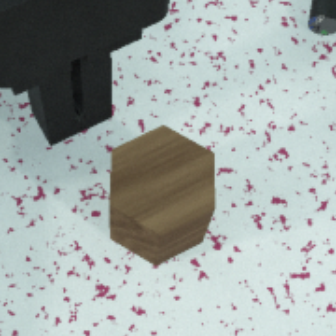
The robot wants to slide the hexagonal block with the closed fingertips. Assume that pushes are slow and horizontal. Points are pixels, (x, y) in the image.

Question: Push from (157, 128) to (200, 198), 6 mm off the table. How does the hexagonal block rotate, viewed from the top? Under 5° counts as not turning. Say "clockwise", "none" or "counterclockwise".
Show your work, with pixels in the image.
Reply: In the image, it goes mostly down.
The center of mass is at (159, 198). Projected to the push's height, it's at (157, 210).
The push's line passes right of the center of mass.
Pushing down, right of the center of mass, turns it clockwise.
Answer: clockwise
